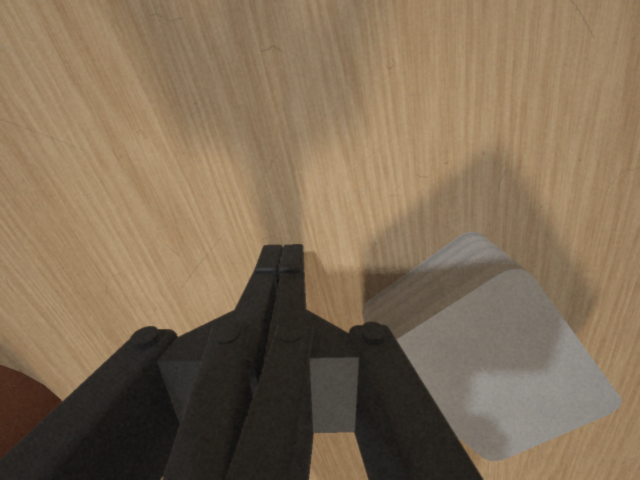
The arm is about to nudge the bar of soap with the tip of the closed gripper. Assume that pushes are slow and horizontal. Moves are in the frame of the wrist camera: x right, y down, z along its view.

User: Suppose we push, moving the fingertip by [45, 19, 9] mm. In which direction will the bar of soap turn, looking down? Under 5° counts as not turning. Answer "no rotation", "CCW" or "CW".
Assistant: no rotation
